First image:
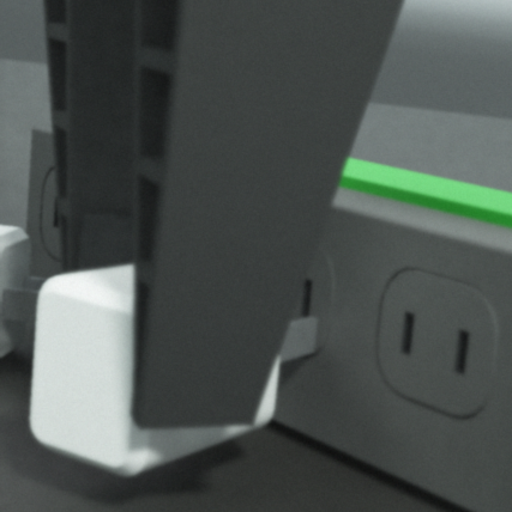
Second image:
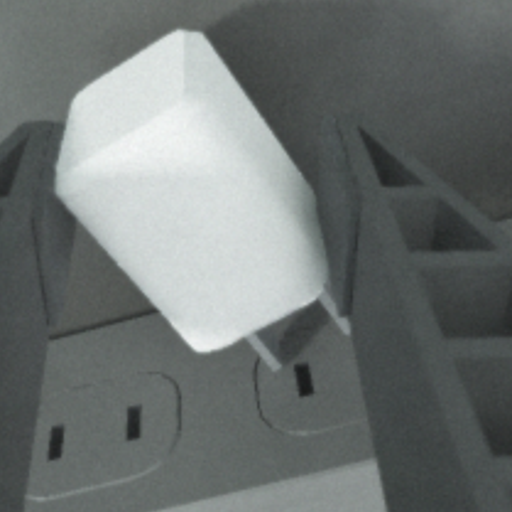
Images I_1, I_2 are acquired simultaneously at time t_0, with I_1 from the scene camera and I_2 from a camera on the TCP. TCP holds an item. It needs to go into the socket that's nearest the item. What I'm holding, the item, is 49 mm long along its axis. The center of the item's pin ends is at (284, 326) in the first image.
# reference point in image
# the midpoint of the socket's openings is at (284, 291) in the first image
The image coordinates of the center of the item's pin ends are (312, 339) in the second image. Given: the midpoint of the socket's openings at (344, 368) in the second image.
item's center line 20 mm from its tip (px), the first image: (213, 344)
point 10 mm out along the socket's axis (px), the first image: (239, 293)
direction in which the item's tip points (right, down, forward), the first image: [0.42, -0.12, 0.90]
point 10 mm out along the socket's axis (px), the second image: (330, 319)
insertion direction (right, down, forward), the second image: [0.28, 0.80, 0.54]
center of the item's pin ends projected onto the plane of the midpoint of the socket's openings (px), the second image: (315, 349)
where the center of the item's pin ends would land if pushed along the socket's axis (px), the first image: (294, 325)

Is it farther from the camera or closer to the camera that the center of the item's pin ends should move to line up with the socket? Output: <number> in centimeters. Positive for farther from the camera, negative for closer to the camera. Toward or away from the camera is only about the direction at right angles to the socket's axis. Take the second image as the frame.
-0.58

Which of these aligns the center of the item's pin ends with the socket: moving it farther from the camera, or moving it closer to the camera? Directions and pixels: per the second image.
closer

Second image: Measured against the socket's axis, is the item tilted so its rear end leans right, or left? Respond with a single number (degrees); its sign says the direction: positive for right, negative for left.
-17

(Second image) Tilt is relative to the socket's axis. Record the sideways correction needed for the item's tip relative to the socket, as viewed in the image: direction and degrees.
Left, 17°
